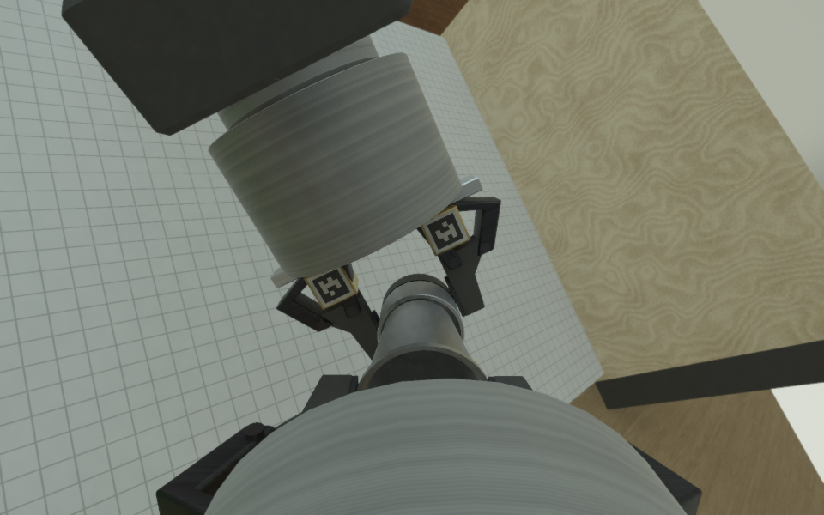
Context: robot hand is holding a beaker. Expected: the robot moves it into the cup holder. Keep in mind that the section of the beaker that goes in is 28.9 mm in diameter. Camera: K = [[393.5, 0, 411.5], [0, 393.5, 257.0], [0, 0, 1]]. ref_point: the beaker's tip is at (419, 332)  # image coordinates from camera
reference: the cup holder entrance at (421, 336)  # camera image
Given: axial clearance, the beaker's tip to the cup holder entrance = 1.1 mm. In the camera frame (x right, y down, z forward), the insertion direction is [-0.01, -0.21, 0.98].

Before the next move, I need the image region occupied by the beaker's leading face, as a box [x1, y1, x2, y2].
[384, 300, 454, 363]

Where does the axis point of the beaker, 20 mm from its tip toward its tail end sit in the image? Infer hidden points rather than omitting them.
(420, 358)

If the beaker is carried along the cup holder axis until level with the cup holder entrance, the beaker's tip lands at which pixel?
(419, 331)

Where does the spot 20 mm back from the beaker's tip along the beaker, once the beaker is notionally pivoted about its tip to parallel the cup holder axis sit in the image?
(420, 355)

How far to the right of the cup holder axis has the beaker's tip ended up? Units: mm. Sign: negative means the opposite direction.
-0.7

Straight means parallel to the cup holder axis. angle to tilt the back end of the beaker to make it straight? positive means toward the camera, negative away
+4°

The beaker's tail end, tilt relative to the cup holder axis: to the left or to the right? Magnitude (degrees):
0°

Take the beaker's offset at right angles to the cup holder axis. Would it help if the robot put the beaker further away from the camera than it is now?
Yes

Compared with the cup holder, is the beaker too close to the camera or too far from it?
Too close
